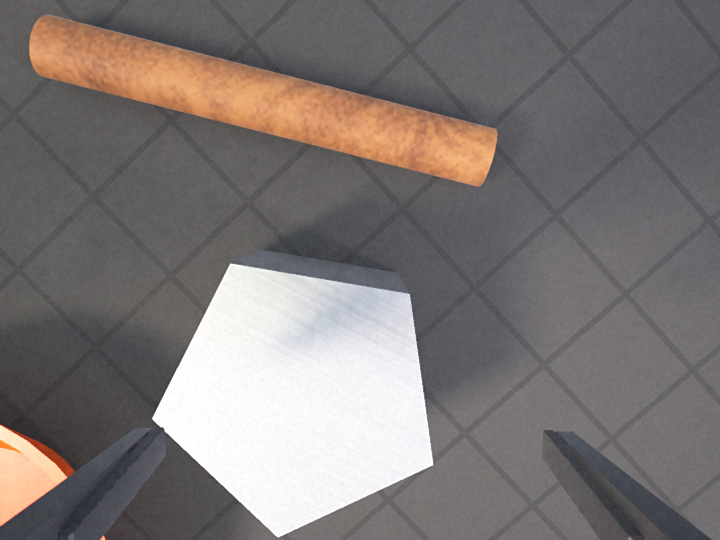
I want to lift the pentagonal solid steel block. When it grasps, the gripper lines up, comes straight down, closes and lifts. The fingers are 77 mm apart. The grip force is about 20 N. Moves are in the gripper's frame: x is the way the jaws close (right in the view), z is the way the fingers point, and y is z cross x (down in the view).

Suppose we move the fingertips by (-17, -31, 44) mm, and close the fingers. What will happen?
It slips out as the fingers close.

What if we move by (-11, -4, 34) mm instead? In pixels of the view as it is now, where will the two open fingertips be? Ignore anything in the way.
(167, 370) and (460, 372)

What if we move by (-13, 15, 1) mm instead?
(107, 506) and (475, 509)
